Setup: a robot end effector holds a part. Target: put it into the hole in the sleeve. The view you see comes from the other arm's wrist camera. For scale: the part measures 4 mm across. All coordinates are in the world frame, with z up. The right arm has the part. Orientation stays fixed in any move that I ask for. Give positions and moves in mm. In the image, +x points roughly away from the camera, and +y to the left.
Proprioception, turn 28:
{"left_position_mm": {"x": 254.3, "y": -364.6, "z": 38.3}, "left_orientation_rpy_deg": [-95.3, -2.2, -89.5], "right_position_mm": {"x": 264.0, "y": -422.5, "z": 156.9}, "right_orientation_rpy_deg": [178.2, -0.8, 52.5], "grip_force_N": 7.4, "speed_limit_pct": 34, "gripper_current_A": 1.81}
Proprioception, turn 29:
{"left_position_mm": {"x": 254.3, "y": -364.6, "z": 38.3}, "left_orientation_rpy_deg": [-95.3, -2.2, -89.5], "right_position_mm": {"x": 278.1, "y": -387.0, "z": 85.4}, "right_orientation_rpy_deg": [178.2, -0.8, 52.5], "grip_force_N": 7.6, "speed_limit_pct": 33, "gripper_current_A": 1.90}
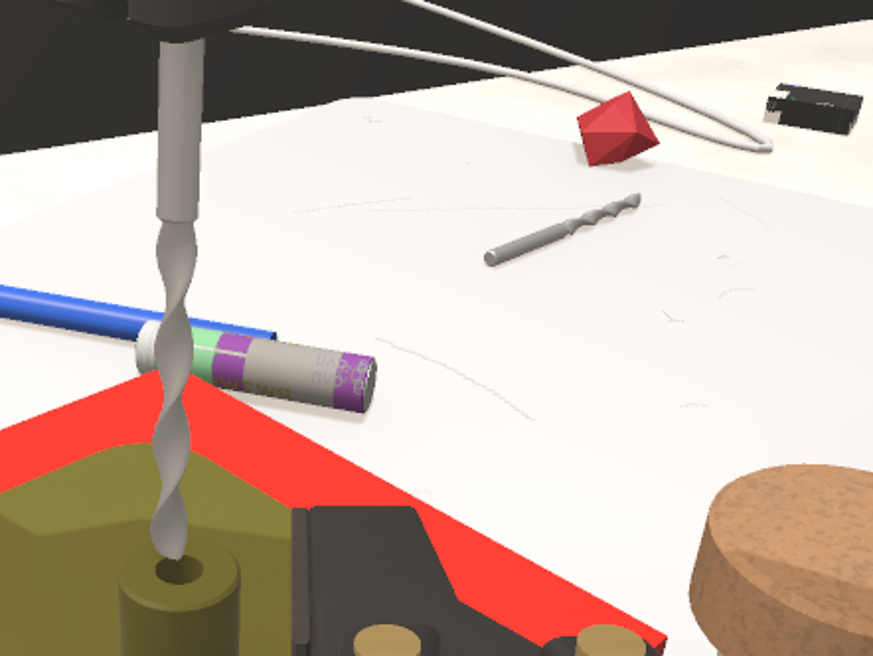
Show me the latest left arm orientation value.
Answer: [-95.3, -2.2, -89.5]
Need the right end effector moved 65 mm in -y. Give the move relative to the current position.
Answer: {"x": 0.0, "y": -65.0, "z": 0.0}
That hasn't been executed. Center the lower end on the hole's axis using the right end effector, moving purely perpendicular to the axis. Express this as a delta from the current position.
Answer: {"x": -2.4, "y": -1.4, "z": 0.0}
